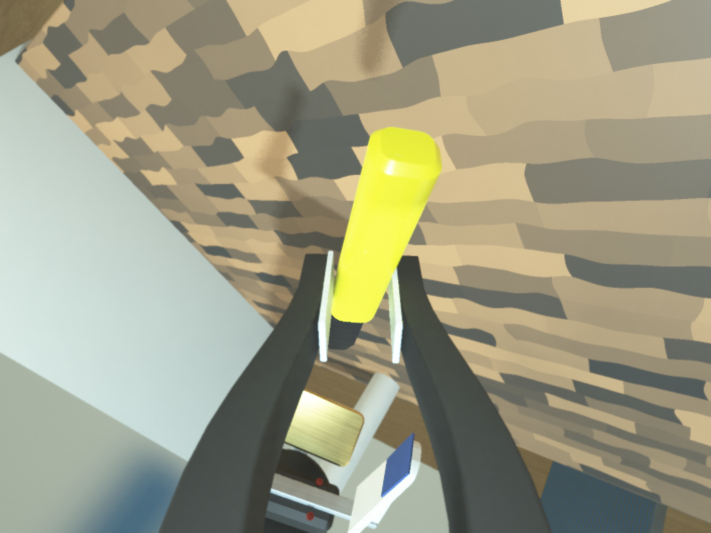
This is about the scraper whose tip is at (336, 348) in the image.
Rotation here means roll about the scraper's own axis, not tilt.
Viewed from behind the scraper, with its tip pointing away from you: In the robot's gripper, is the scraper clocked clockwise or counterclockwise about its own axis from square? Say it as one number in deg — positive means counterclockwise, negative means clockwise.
0
